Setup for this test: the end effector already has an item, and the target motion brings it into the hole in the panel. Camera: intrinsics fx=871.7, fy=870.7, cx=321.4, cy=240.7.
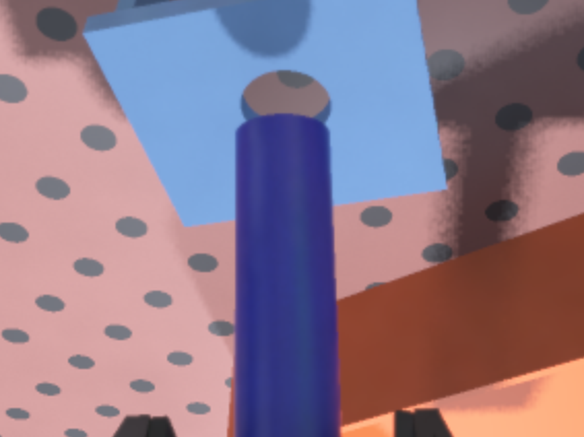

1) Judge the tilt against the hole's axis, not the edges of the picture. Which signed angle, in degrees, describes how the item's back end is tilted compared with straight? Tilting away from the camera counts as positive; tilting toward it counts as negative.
+21°
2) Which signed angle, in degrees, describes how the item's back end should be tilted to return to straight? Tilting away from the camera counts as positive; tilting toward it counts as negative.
-21°
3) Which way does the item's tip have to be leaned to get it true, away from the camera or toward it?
Away
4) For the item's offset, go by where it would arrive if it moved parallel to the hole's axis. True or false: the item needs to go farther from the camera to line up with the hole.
True
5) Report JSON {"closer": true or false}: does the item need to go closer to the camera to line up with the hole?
{"closer": false}
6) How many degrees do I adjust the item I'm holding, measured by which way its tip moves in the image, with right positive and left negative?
4°
